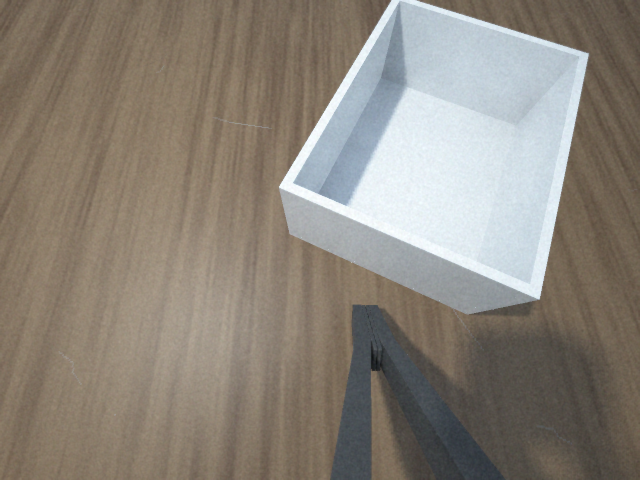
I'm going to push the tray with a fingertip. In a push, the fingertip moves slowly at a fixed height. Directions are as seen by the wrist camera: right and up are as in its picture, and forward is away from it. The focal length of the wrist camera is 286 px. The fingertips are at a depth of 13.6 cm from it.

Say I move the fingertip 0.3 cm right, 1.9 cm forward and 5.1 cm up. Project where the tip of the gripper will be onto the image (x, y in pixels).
(364, 210)

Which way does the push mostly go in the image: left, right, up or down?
up

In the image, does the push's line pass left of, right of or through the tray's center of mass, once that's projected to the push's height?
Left of it

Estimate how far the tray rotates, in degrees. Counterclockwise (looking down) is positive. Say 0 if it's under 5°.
-11
